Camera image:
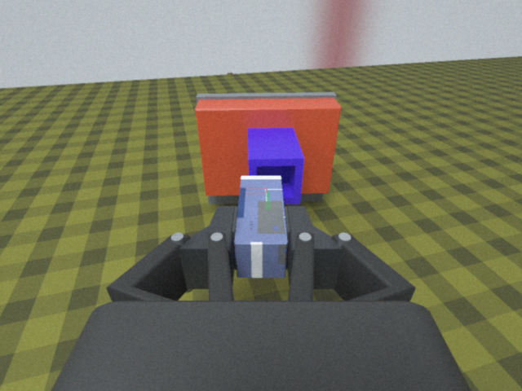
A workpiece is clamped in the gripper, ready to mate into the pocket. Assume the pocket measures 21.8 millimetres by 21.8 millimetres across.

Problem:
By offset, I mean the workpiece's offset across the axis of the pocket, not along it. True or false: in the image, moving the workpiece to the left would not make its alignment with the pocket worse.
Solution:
False
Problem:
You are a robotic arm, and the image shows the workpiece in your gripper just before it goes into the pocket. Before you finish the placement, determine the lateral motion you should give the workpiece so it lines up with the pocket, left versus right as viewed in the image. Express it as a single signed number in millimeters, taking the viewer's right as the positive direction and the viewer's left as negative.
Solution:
+8.8 mm
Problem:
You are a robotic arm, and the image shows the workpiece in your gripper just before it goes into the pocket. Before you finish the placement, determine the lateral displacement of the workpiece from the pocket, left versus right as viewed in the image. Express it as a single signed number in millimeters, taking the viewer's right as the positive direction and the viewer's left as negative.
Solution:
-8.8 mm
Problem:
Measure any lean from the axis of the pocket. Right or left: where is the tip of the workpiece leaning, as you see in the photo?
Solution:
right
